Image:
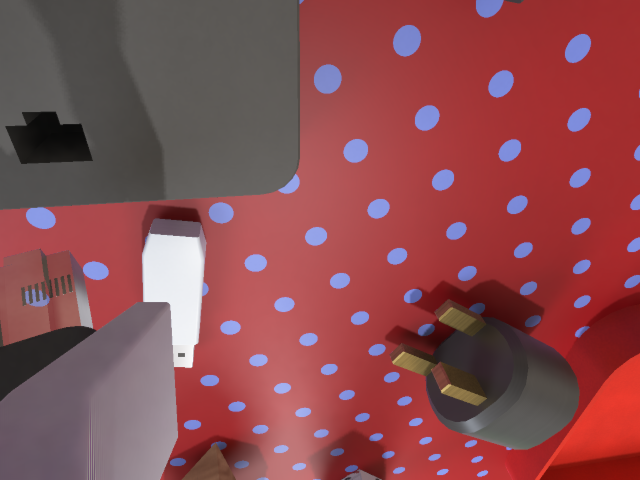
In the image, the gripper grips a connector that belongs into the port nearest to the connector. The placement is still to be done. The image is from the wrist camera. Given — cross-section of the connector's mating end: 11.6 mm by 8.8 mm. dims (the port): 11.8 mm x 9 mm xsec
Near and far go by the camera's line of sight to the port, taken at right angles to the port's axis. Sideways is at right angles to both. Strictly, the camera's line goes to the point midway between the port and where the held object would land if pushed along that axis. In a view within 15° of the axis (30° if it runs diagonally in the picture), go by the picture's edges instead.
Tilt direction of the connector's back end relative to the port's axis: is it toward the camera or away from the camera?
away
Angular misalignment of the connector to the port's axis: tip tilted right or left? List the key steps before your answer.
Tip at [37, 269]
10 mm back along its center line: [43, 322]
If it were straight, that would be at [10, 312]
The difference has a component of 34.8 px right
At about 7.56 px/mm, that's 34.8 / 7.56 = 4.6 mm
Its back end leans asin(4.6 / 10) = 27° that way, so its tip points left
Answer: left
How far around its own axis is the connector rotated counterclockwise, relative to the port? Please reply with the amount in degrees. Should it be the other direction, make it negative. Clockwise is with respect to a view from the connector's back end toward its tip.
0
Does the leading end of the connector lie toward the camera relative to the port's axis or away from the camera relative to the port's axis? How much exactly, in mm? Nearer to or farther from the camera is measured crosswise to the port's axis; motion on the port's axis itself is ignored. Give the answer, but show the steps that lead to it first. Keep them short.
Tip at [37, 269], port at [50, 144]
Gap along the axis ≈ 14.7 mm
Pushed straight in, it lands at [66, 221]
Its miss has a component of 59.2 px away from the camera
Scale that way ≈ 4.64 px/mm
Offset = 59.2 / 4.64 = 12.8 mm
Answer: away, 12.8 mm
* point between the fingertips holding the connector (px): [73, 372]
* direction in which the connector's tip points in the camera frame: [-0.41, -0.79, 0.45]
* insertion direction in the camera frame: [-0.16, -0.57, 0.80]
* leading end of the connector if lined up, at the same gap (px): [13, 183]
